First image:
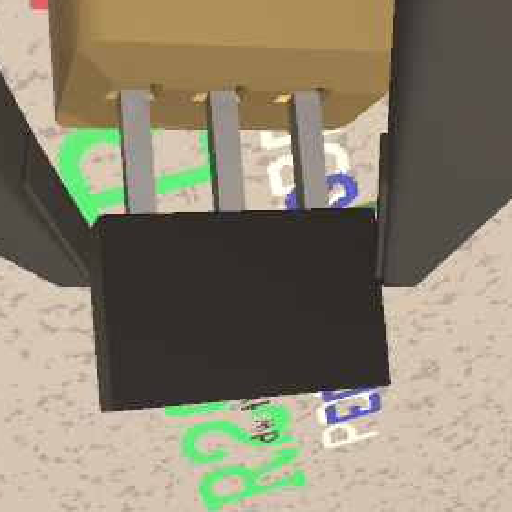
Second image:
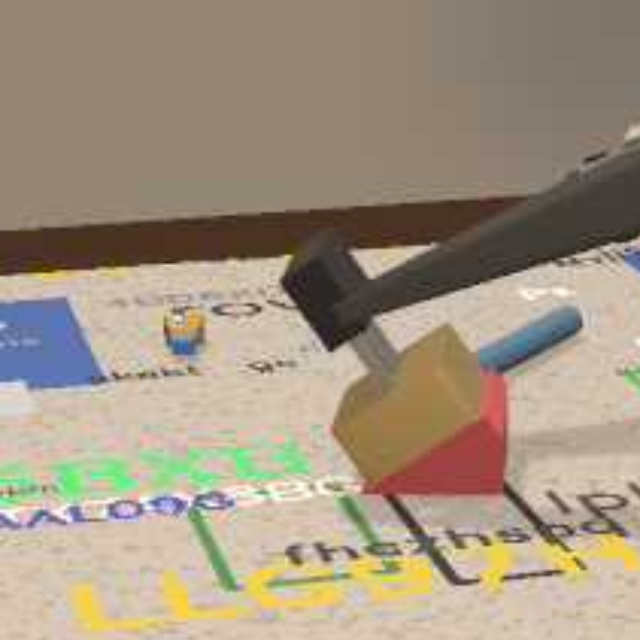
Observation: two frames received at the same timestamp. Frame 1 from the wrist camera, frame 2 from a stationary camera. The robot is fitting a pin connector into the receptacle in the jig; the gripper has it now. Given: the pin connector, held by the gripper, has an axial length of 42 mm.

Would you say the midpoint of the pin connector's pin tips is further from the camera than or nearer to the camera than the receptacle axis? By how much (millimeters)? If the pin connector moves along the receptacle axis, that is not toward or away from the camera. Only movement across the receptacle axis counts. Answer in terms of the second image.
0.3 mm further
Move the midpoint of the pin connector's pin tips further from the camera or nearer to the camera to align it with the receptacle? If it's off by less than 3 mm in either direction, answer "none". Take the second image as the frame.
none
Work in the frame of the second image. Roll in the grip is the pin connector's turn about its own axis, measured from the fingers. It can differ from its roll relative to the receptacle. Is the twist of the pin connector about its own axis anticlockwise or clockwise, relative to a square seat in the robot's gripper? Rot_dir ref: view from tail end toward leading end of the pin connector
Clockwise
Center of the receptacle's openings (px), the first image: (221, 93)
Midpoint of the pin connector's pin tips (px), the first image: (220, 95)
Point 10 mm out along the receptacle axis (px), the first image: (227, 164)
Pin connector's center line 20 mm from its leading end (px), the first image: (232, 238)
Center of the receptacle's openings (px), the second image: (391, 373)
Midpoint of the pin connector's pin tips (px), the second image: (391, 372)
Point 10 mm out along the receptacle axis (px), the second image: (371, 345)
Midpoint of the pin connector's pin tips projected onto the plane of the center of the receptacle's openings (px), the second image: (391, 373)
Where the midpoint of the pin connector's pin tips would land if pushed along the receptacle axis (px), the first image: (219, 93)
